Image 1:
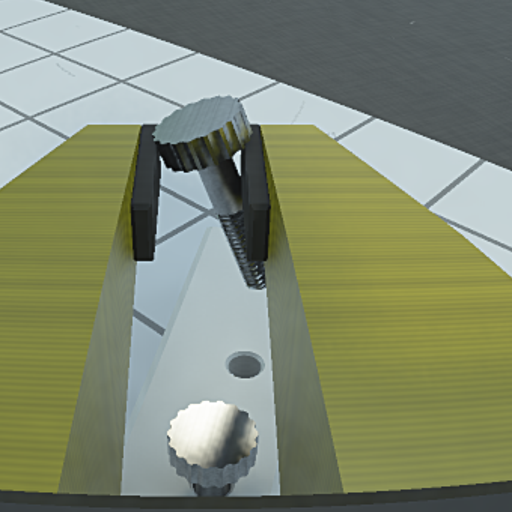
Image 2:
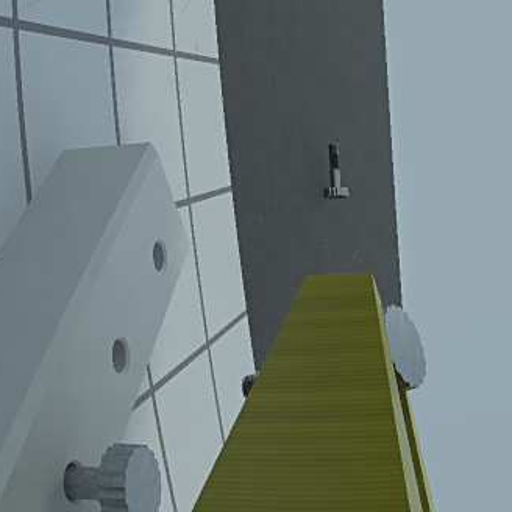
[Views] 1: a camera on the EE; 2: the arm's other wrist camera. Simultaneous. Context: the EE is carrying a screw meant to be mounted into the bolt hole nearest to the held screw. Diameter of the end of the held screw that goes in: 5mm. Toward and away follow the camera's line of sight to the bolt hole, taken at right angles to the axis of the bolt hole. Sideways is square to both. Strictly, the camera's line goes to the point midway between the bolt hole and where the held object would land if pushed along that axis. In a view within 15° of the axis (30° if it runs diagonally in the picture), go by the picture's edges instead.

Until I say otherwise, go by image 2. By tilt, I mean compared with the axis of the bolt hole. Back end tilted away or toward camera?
toward
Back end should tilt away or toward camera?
away
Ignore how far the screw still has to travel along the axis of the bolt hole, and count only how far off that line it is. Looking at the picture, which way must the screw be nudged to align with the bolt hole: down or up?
Up
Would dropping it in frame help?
No
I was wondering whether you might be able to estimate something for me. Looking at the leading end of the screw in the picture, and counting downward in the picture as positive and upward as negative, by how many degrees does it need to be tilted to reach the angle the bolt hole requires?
-12°
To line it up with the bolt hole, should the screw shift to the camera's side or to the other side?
the other side
